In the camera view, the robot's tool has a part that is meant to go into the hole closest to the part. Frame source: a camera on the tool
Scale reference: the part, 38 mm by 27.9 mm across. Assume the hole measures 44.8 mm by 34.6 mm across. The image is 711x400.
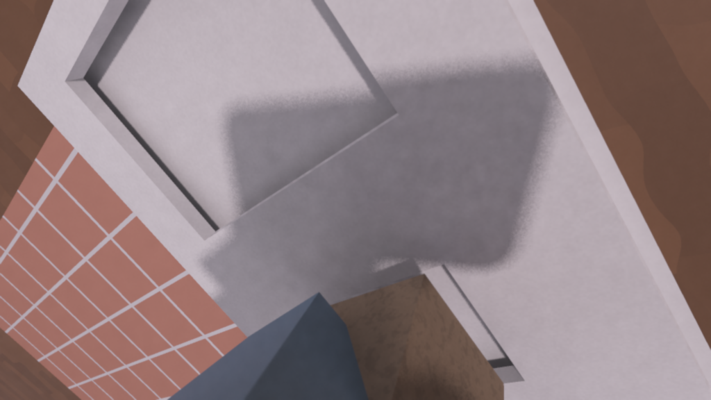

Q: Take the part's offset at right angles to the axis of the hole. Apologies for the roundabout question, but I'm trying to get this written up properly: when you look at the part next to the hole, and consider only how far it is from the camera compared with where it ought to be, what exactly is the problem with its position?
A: It's too close to the camera

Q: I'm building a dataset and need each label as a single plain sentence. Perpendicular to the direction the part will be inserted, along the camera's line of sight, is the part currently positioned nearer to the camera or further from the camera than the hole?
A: It is positioned nearer to the camera.
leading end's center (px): [382, 349]
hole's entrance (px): [400, 344]
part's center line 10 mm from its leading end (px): [367, 393]
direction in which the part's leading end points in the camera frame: [0.33, -0.47, 0.82]
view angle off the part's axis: 54°
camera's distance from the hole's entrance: 9.4 cm
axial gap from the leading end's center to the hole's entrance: 10.4 mm
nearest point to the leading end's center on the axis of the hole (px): [389, 382]
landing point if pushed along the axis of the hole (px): [394, 312]
